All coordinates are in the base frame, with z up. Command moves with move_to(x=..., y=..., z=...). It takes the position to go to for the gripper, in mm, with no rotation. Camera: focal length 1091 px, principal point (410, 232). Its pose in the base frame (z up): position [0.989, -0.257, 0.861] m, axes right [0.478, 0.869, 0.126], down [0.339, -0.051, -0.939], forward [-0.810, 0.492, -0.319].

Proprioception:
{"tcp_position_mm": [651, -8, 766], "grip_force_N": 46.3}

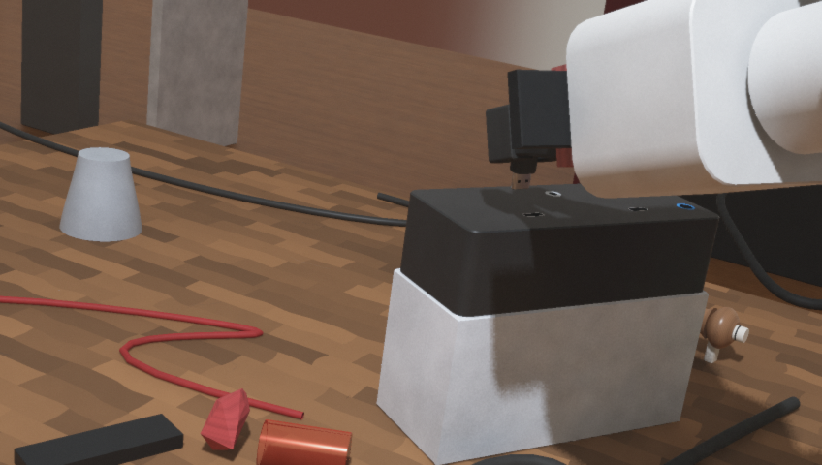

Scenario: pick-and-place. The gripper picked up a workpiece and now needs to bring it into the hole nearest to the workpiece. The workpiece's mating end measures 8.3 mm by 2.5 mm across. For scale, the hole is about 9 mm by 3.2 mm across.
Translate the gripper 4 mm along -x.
move_to(x=647, y=-8, z=766)
